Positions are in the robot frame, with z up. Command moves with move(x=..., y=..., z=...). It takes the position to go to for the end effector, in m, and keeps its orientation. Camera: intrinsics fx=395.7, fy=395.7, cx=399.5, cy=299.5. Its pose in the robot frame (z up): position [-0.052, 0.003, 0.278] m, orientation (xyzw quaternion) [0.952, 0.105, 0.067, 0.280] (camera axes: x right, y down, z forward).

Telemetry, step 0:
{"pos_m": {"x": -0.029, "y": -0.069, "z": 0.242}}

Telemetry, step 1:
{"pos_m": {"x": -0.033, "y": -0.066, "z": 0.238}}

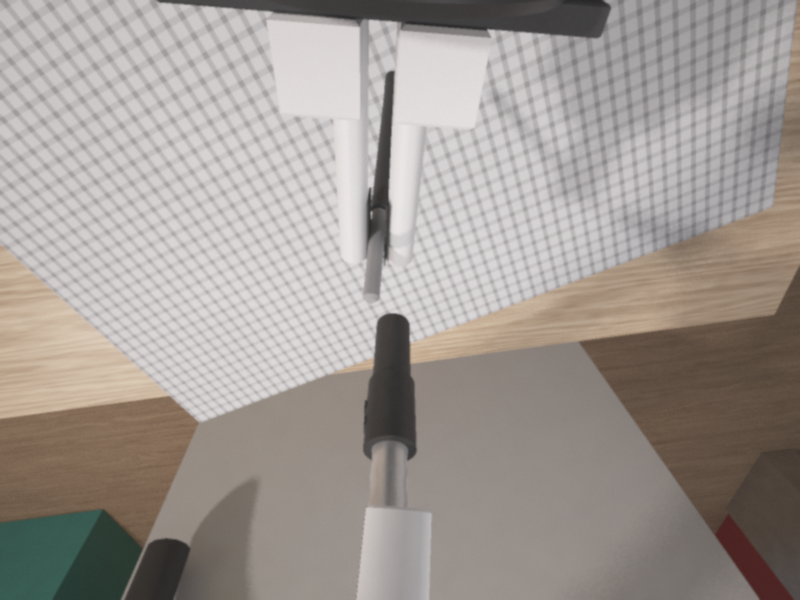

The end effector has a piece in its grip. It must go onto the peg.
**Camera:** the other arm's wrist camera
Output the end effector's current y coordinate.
-0.066

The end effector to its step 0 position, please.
move(x=-0.029, y=-0.069, z=0.242)
